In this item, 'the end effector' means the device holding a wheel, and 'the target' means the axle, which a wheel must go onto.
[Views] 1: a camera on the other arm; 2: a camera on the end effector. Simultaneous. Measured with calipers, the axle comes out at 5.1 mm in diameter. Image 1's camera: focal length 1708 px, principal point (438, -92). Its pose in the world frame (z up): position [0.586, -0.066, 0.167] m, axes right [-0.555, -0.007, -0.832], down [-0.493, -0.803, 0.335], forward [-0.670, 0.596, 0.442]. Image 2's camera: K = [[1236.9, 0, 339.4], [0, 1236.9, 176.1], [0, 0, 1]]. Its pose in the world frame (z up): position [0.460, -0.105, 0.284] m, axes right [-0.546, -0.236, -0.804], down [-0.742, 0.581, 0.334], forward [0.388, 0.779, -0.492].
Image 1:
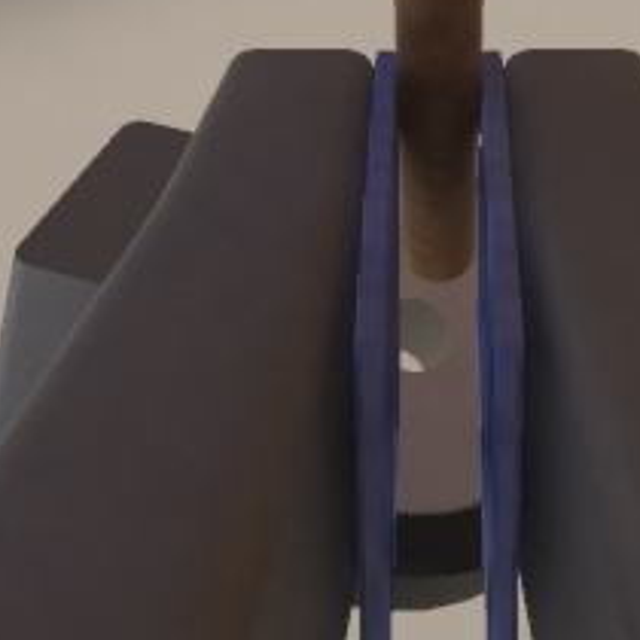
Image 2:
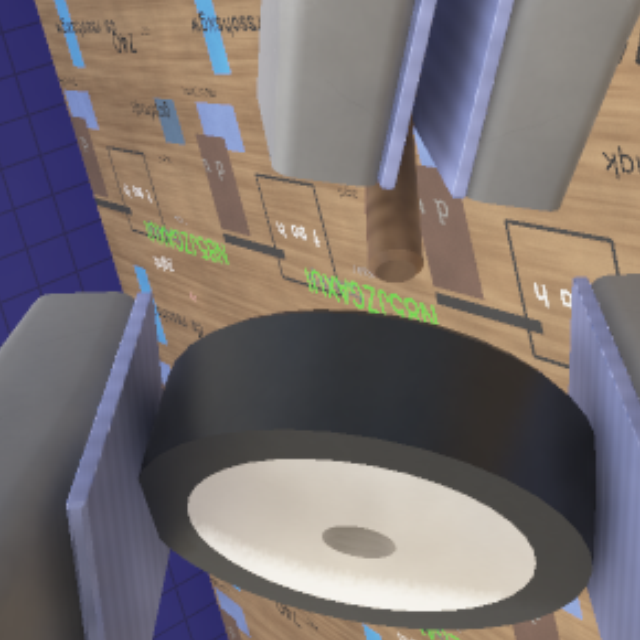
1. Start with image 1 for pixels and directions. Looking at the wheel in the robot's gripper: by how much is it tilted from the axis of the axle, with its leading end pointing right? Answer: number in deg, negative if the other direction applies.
11

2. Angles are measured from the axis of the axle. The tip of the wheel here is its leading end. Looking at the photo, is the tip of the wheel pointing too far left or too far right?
It's pointing too far right.

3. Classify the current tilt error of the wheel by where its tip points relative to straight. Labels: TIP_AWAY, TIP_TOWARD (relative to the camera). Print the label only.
TIP_TOWARD

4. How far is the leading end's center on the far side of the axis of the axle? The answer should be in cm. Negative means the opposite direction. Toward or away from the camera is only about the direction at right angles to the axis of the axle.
0.10

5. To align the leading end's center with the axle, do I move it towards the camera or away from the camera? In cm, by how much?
0.10 cm towards

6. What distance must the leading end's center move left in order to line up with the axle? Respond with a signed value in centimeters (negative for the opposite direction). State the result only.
-0.19

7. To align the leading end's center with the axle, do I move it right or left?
right
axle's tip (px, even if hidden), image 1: (438, 253)
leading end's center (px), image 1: (413, 334)
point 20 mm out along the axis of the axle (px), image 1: (438, 372)
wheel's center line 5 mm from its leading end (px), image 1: (402, 358)
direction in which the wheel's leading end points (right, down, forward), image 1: [0.18, -0.58, -0.79]
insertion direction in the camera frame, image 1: [0.00, -0.63, -0.78]
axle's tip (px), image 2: (396, 271)
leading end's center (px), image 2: (378, 424)
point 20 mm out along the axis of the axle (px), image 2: (407, 477)
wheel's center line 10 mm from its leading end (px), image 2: (359, 539)
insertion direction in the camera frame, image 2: [-0.02, -0.78, 0.63]
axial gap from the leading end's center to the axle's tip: 1.50 cm
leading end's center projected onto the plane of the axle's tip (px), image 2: (372, 274)
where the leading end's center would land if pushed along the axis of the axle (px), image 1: (410, 241)
